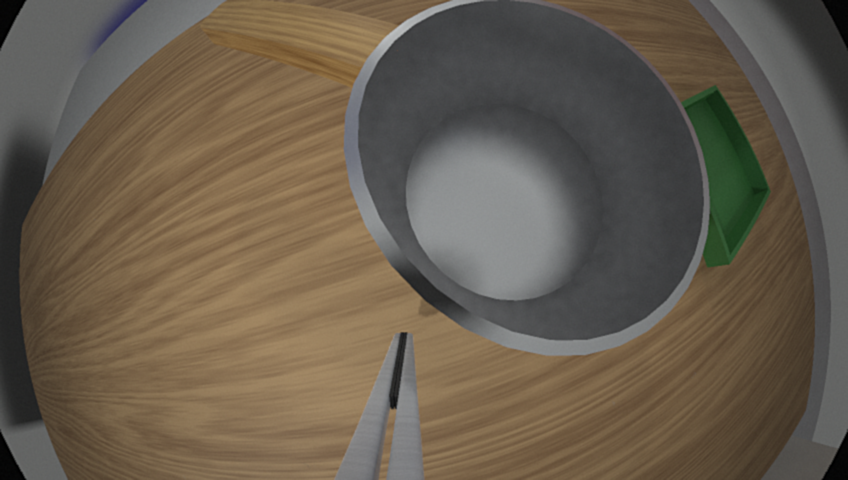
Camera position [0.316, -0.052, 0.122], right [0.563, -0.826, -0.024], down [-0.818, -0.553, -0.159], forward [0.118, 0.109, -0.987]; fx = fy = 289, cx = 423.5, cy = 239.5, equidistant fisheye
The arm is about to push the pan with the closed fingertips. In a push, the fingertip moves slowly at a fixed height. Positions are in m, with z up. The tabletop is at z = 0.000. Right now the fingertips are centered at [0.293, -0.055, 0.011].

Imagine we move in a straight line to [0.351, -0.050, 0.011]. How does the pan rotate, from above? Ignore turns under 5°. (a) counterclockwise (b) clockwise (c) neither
c

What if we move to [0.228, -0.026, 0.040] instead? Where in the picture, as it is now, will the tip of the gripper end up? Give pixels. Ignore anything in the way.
[237, 432]

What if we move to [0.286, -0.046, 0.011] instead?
[375, 339]

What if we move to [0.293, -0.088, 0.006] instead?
[473, 378]

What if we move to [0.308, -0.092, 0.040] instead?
[527, 378]
